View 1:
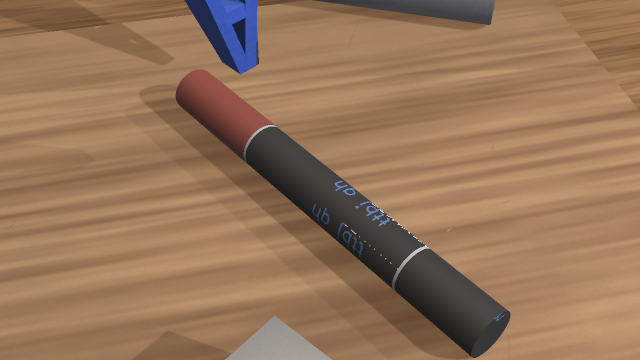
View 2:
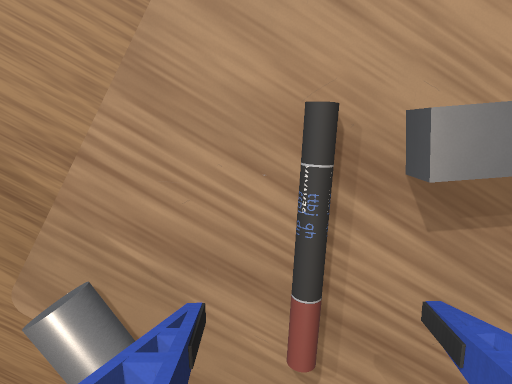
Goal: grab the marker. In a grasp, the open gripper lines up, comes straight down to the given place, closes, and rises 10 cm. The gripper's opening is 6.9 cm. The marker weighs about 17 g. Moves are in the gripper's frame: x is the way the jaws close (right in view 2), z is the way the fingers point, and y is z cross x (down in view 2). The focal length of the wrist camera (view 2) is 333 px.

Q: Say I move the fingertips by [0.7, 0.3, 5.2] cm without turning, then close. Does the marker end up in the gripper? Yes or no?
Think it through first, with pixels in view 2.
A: Open fingertips: [238, 256] and [383, 255]
Their height above the table: 2.2 cm
Way in: clear.
Between the pads: nothing. They close 0.6 cm short of it.
Answer: No

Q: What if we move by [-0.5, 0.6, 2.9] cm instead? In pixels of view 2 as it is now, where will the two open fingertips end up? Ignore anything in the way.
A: [205, 286] and [374, 285]

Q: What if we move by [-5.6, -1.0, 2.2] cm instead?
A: [70, 258] and [248, 257]
